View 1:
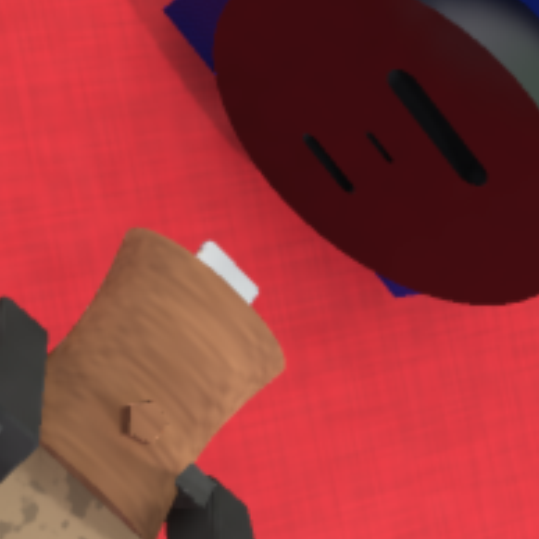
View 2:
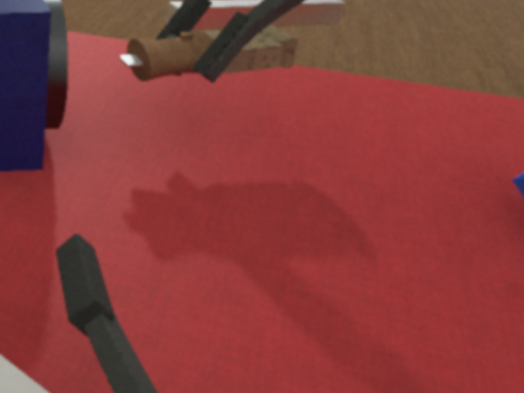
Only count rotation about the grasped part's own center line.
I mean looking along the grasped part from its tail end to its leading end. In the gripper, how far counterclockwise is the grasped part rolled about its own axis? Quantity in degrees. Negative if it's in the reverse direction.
+0.7
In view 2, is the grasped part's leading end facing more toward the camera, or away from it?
Toward
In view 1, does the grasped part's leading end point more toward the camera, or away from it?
Away
